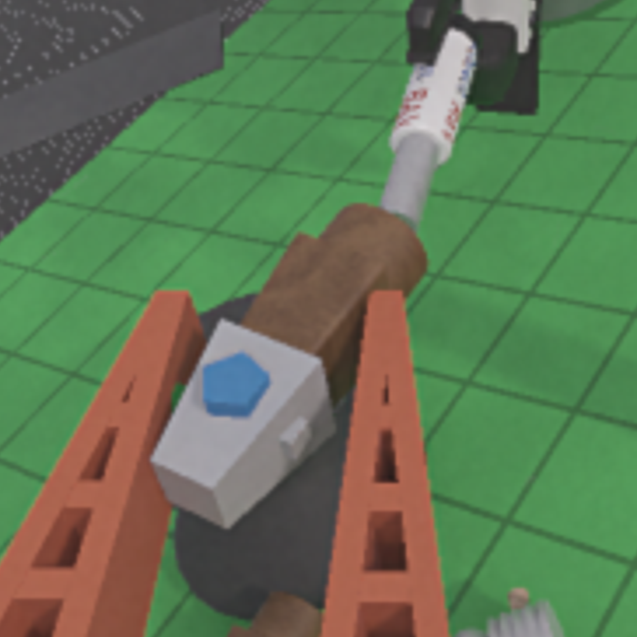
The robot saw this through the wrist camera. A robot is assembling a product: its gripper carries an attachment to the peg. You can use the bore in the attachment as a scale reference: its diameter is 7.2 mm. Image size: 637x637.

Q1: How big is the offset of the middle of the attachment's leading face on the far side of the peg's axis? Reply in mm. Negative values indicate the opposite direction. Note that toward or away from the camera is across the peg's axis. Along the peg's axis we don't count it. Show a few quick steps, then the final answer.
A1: Leading end at (382, 242), peg at (395, 226)
Gap along the axis ≈ 9.3 mm
Pushed straight on, it lands at (397, 196)
Its miss has a component of 29.8 px to the near side
Scale that way ≈ 4.47 px/mm
Offset = 29.8 / 4.47 = 6.7 mm
Answer: -6.7

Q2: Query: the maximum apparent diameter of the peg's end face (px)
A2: 44 px

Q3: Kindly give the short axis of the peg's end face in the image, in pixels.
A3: 29 px

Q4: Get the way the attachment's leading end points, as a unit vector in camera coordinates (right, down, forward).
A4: [0.44, -0.66, 0.61]

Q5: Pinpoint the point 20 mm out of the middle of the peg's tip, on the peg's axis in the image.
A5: (364, 330)

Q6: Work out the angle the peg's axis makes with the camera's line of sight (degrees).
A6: 49°
